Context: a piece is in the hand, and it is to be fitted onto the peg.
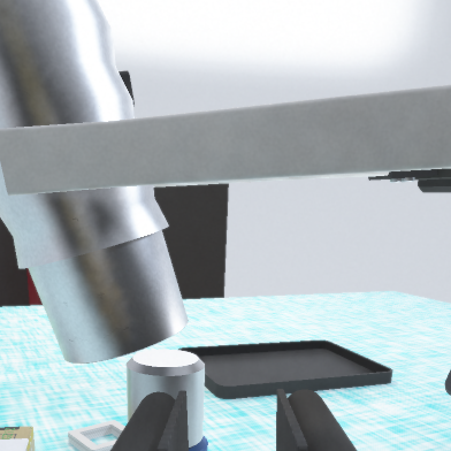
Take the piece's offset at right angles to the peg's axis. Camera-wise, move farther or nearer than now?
Farther
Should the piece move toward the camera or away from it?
away
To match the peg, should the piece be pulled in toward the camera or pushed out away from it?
Pushed out
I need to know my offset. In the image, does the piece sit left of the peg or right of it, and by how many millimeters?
Left of it, 10.6 mm
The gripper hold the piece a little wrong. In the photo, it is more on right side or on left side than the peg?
Left side
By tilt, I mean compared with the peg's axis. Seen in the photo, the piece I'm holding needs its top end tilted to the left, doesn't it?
No
